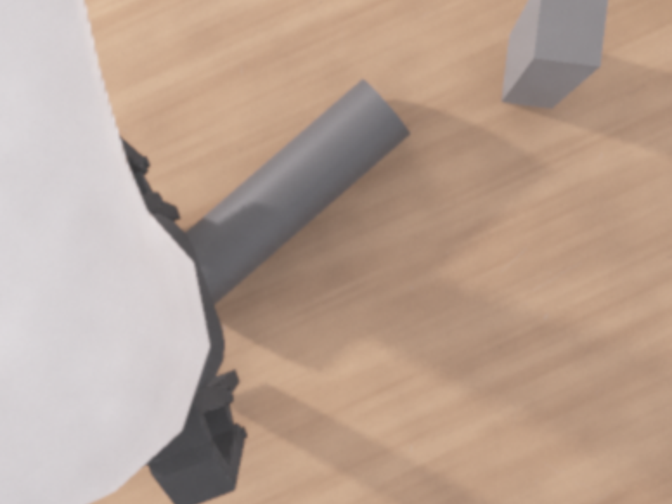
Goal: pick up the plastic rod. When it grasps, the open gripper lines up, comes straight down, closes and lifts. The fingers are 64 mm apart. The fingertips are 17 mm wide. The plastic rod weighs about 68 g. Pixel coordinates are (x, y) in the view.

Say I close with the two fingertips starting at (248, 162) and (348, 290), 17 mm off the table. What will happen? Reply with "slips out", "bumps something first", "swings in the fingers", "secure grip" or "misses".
secure grip
